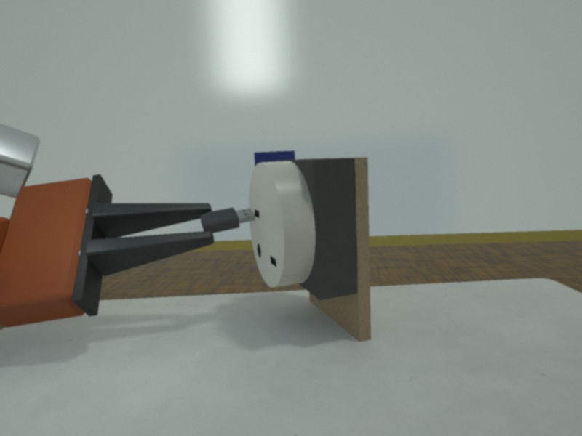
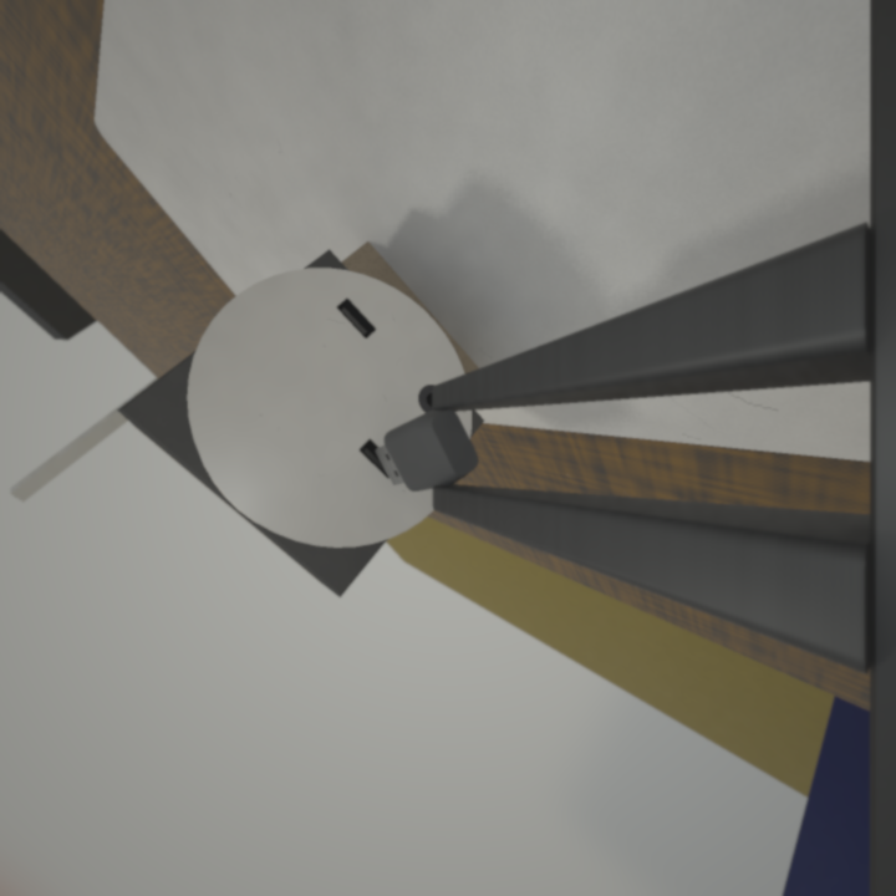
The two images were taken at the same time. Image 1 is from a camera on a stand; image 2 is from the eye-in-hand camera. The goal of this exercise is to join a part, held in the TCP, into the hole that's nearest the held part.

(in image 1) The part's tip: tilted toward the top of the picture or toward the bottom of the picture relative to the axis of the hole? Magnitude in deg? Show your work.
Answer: Tip at (252, 213)
30 mm back along its center line: (210, 222)
If it were straight, that would be at (210, 217)
The difference has a component of 4.5 px toward the bottom of the picture
At about 1.45 px/mm, that's 4.5 / 1.45 = 3.1 mm
Its tail end leans asin(3.1 / 30) = 6° that way, so its tip points toward the top of the picture
Answer: up, 6°
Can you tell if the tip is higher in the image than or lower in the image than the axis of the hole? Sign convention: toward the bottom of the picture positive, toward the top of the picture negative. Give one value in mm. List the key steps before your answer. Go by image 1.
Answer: Tip at (252, 213), hole at (256, 213)
Gap along the axis ≈ 2.1 mm
Pushed straight in, it lands at (255, 213)
Its miss has a component of 0.1 px toward the top of the picture
Scale that way ≈ 1.41 px/mm
Offset = 0.1 / 1.41 = 0.1 mm
Answer: -0.1
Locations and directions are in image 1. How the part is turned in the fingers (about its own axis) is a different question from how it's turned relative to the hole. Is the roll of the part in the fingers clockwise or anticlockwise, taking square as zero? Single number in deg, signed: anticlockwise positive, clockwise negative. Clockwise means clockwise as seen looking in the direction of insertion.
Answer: +26
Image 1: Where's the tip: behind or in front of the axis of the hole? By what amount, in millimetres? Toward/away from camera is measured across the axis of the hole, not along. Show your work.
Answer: Image 1: tip at (252, 213), hole at (256, 213)
Image 2: tip at (389, 464), hole at (379, 458)
Let g be the gap along the axis, d the offset away from image 1's camera, and s the offset downward in image 1
s ≈ -0.1 mm
In image 1 it looks 2.8 mm out along the axis: 0.97 g + 0.25 d = 2.8
In image 2 it looks 2.6 mm across the axis (down is positive): 0.79 d - 0.62 s = 2.6
Solving: g = 2.1 mm, d = 3.2 mm
Answer: behind, 3.2 mm
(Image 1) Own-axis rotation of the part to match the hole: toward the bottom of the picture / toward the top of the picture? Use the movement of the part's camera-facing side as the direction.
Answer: up
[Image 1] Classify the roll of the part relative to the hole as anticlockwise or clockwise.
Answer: clockwise
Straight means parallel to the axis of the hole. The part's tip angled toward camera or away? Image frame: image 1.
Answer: toward
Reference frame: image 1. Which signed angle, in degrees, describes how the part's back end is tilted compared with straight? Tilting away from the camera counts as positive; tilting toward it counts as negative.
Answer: +2°
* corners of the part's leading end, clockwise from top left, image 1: (250, 207), (254, 214), (255, 220), (251, 213)
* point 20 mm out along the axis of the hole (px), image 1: (228, 216)
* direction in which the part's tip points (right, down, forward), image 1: [0.94, -0.20, 0.28]
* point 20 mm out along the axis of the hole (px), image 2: (403, 451)
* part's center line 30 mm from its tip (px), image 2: (442, 447)
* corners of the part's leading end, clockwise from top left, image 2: (374, 450), (386, 443), (404, 478), (393, 485)
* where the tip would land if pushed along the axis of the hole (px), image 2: (387, 465)
